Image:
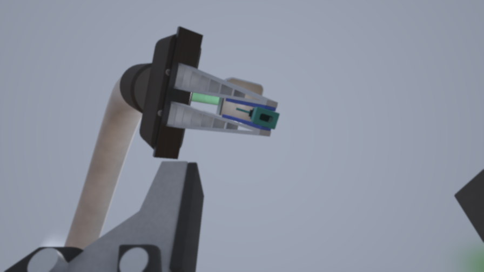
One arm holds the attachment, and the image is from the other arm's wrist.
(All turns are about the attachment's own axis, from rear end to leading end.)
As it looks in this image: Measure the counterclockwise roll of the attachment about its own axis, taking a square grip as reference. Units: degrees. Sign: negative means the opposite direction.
-4
